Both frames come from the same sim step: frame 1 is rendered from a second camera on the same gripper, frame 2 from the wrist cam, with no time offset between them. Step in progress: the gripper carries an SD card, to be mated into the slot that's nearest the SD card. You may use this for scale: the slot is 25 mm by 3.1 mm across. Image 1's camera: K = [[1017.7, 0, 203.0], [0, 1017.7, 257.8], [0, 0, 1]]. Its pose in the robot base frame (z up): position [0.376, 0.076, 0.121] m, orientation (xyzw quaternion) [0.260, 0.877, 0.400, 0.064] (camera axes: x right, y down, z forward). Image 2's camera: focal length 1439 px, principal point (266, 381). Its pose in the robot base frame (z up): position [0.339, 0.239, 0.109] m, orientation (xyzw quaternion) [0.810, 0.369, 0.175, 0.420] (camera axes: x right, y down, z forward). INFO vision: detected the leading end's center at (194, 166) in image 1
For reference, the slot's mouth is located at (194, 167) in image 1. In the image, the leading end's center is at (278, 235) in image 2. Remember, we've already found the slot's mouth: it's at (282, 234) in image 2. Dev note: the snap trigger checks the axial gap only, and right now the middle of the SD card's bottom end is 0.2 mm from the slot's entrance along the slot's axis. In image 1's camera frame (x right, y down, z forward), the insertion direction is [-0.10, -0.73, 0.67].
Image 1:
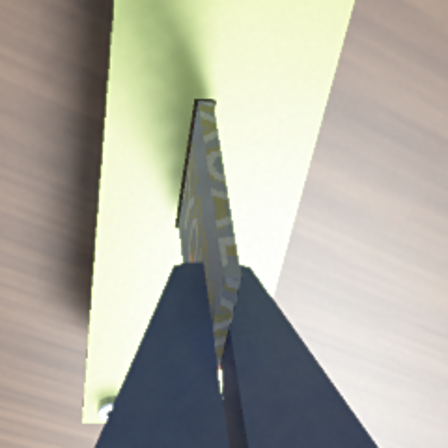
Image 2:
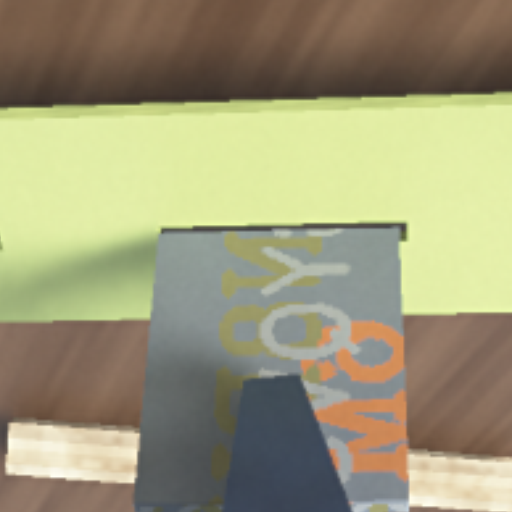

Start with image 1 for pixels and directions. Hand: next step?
It's lined up and straight, so slide it straight in.
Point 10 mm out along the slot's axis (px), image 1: (200, 217)
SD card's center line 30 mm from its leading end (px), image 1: (216, 330)
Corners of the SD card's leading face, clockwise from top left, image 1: (198, 100), (213, 100), (191, 225), (178, 225)
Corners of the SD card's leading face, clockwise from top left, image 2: (158, 231), (399, 226), (399, 240), (161, 245)
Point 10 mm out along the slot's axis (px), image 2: (280, 312)
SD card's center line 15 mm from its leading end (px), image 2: (275, 354)
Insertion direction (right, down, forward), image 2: [0.03, -0.81, 0.59]
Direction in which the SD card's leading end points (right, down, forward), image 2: [0.03, -0.81, 0.59]
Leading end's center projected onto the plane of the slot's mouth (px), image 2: (278, 234)
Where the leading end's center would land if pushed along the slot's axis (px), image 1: (194, 165)
